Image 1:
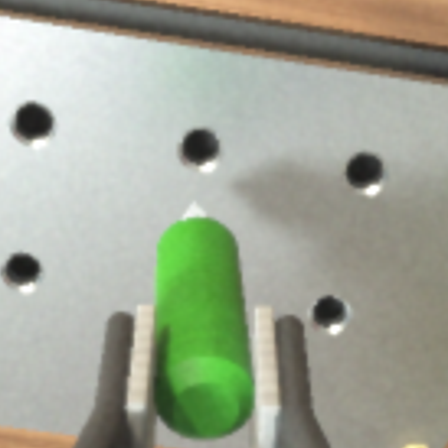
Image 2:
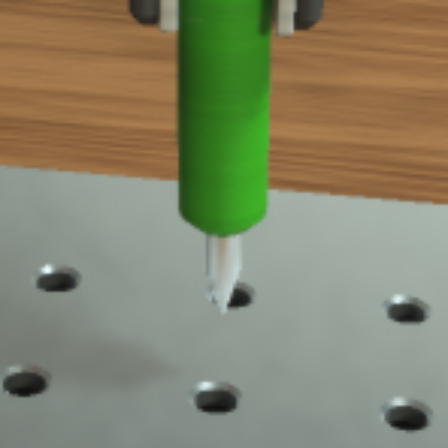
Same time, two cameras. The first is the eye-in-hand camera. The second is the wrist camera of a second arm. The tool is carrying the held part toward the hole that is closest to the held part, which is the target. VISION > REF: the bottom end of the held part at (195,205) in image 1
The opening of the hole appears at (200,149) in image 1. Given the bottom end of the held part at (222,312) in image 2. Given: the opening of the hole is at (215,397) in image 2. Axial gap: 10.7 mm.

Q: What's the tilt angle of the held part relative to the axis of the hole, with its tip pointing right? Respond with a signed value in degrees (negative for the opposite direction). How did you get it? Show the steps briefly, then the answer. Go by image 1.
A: Tip at (195,205)
50 mm back along its center line: (205,397)
If it were straight, that would be at (186,397)
The difference has a component of 18.3 px right
At about 9.21 px/mm, that's 18.3 / 9.21 = 2.0 mm
Its back end leans asin(2.0 / 50) = 2° that way, so its tip points left
Answer: -2
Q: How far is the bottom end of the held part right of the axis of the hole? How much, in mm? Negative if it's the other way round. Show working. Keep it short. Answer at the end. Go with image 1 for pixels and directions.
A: Tip at (195,205), hole at (200,149)
Gap along the axis ≈ 10.7 mm
Pushed straight in, it lands at (196,176)
Its miss has a component of 3.4 px left
Scale that way ≈ 6.52 px/mm
Offset = 3.4 / 6.52 = 0.5 mm
Answer: -0.5
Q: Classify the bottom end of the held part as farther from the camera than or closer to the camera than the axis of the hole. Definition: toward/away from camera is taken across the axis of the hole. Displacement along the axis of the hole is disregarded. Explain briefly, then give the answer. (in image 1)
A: Image 1: tip at (195,205), hole at (200,149)
Image 2: tip at (222,312), hole at (215,397)
Let g be the gap along the axis, d the offset away from image 1's camera, and s the offset to the right in image 1
s ≈ -0.5 mm
In image 1 it looks 8.1 mm out along the axis: 0.37 g + 0.93 d = 8.1
In image 2 it looks 11.2 mm out along the axis: 0.8 g + 0.6 d - 0.03 s = 11.2
Solving: g = 10.6 mm, d = 4.5 mm
Answer: farther
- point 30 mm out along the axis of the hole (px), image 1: (197,236)
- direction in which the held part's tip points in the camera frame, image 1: [-0.02, -0.55, 0.83]
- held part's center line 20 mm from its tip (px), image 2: (223,178)
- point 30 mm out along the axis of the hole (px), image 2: (226,201)
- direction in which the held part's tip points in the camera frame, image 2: [-0.03, 0.78, 0.62]
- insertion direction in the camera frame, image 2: [-0.07, 0.78, 0.62]
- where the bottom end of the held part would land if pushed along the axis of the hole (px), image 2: (218,377)
